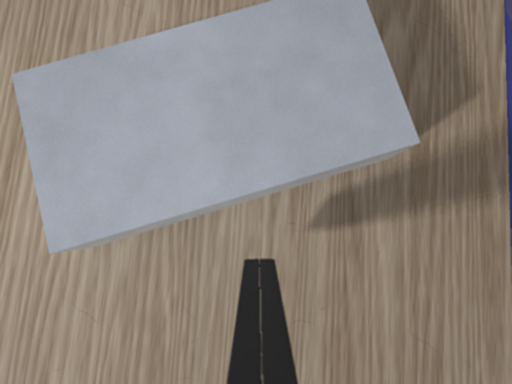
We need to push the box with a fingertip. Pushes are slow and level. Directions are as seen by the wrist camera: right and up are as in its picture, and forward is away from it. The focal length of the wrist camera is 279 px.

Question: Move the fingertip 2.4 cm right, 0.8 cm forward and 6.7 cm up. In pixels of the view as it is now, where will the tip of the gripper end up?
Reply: [309, 122]

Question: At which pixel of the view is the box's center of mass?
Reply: [216, 120]

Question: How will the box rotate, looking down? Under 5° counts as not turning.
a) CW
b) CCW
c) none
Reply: b

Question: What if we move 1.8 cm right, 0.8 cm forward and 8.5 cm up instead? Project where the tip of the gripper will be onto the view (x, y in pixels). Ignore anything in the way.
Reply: [296, 84]

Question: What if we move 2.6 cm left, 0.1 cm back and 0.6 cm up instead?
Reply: [201, 255]
